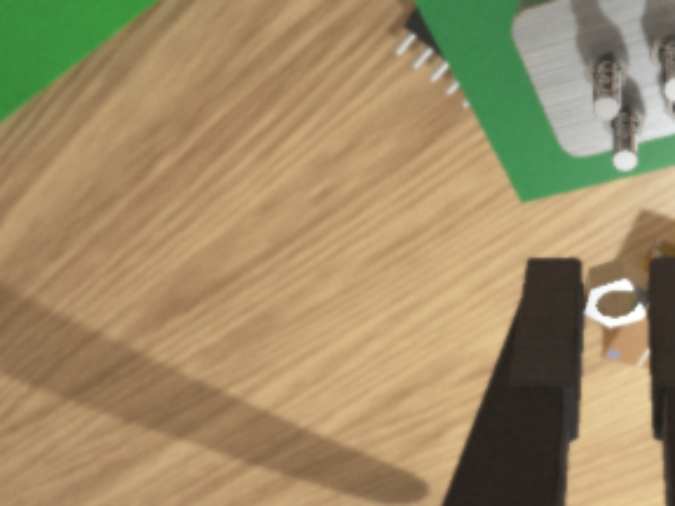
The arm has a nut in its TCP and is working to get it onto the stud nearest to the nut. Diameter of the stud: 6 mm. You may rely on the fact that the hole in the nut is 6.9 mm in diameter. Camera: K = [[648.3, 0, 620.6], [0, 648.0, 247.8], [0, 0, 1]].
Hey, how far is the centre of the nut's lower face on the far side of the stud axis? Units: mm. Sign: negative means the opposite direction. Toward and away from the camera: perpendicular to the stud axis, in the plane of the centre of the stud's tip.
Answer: 2.4
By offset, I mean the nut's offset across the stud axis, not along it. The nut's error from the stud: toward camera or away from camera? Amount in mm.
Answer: Away from camera, 2.4 mm.
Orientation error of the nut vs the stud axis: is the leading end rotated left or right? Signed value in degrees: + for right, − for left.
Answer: -7
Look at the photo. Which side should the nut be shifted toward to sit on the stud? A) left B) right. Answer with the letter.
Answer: A
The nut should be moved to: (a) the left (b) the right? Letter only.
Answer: a
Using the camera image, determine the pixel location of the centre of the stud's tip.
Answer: [606, 108]
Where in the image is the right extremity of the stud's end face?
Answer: [619, 109]
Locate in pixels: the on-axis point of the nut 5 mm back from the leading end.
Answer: [617, 303]
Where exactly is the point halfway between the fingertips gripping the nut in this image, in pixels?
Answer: [615, 287]
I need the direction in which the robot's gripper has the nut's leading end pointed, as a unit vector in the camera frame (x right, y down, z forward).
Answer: [-0.12, -0.68, 0.72]
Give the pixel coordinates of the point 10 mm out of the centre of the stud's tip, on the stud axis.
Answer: [605, 134]
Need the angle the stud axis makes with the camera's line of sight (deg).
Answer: 31°
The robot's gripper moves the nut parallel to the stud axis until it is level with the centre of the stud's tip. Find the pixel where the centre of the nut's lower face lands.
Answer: [615, 118]
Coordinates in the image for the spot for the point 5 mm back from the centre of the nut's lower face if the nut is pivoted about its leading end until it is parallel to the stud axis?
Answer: [613, 303]
